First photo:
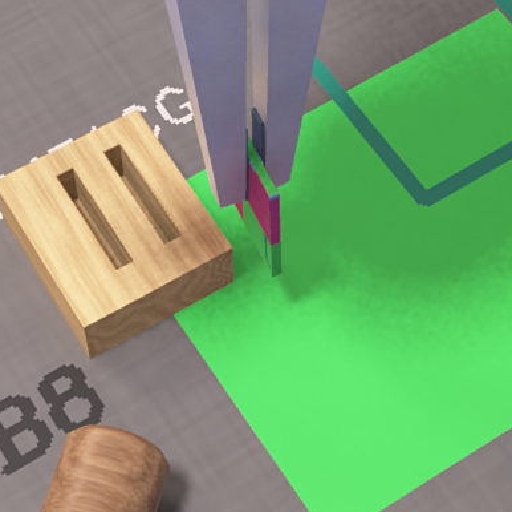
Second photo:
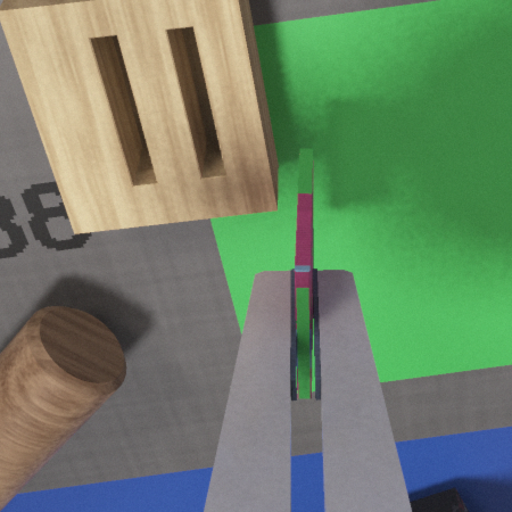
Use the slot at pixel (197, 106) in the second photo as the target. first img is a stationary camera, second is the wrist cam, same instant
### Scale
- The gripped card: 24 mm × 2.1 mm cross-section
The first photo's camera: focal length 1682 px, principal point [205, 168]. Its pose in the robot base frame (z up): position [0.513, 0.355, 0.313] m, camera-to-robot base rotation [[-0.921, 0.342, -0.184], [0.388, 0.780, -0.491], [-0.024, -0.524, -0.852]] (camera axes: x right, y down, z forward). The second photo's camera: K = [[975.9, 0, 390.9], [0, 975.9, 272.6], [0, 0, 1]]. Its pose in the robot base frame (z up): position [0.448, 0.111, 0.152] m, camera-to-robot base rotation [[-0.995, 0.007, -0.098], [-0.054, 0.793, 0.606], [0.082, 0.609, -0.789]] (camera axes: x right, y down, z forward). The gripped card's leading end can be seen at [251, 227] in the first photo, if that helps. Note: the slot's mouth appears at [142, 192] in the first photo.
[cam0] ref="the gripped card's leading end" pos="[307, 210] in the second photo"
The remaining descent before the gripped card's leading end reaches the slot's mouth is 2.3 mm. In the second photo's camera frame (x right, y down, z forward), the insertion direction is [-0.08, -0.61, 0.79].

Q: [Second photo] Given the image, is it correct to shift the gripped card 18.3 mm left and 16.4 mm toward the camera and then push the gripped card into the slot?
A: Not yet. Roll the gripped card 7.1° counterclockwise, as seen from its tail end. Then make that move, and slide it straight in.
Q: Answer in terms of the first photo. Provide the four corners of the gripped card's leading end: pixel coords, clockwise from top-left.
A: [223, 183], [232, 179], [281, 273], [272, 277]
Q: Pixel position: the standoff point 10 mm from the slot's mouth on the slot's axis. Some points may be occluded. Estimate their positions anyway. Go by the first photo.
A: [139, 167]
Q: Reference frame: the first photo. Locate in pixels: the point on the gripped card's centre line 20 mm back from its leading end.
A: [249, 177]
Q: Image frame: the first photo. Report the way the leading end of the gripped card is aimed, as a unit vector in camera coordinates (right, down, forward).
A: [0.05, 0.51, 0.86]
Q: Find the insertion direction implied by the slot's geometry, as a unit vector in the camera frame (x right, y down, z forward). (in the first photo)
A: [0.02, 0.52, 0.85]
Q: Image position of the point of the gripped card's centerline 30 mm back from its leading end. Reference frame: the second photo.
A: [303, 329]
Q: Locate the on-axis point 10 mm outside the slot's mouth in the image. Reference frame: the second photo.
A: [192, 139]
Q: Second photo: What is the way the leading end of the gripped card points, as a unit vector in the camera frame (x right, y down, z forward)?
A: [-0.05, -0.61, 0.79]
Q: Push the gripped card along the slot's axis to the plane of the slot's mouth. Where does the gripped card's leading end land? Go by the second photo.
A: [307, 203]
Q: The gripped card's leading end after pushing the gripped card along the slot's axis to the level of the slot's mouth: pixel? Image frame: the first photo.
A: [251, 233]
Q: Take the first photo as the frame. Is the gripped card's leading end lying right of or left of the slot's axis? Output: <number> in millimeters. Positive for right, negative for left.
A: 22.0
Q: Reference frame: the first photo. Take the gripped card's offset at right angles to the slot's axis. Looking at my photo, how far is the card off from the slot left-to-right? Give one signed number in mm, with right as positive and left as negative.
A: +22.0 mm
